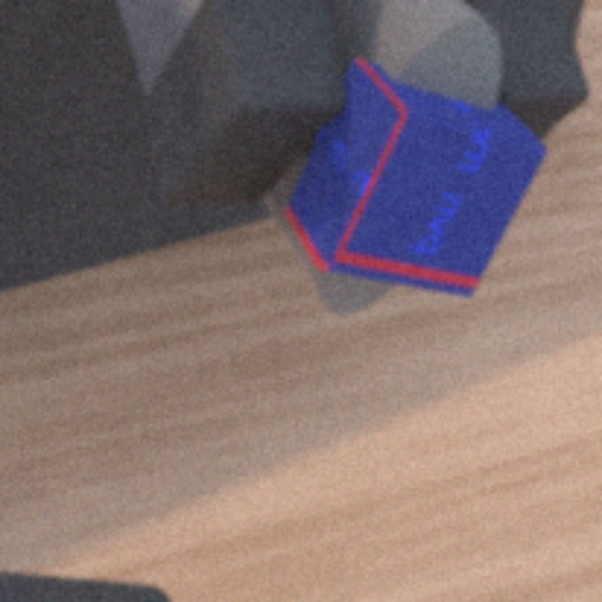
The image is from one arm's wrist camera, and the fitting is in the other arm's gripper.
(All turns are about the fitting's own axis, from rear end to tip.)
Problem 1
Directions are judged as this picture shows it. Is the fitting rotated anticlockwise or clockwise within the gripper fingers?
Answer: clockwise

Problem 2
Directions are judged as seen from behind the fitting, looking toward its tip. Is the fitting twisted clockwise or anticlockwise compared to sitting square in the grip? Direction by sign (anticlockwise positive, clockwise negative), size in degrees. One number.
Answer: +15
